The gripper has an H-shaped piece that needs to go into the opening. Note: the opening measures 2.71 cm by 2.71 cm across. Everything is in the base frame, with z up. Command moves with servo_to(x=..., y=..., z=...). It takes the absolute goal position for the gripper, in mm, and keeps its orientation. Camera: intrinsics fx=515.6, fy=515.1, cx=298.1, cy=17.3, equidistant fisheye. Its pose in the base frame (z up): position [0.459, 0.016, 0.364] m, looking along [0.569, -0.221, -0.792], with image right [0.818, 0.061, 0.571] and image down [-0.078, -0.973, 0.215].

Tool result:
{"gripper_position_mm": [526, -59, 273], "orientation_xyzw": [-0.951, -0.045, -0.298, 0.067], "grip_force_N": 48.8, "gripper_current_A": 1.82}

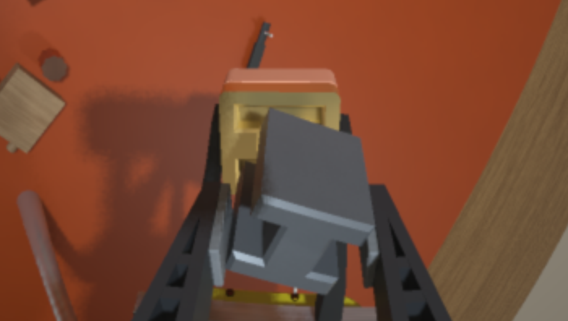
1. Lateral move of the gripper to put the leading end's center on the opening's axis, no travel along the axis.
servo_to(x=522, y=-66, z=270)
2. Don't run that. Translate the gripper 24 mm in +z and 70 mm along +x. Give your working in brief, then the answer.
Now at [526, -59, 273]
Move by [70, 0, 24]
x: 526 + 70 = 596
y: -59 + 0 = -59
z: 273 + 24 = 297
Answer: servo_to(x=596, y=-59, z=297)
